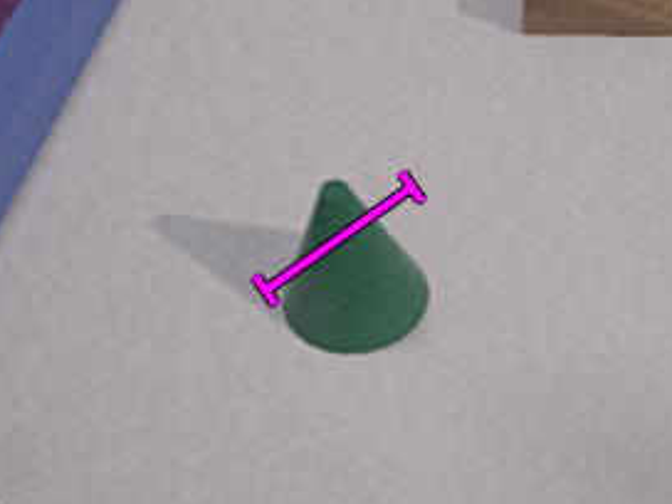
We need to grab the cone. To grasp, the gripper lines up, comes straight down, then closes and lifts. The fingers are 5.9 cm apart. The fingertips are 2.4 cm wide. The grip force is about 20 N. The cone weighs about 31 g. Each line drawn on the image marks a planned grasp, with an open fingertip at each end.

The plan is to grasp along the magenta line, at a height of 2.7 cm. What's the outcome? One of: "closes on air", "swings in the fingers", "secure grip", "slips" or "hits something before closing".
secure grip
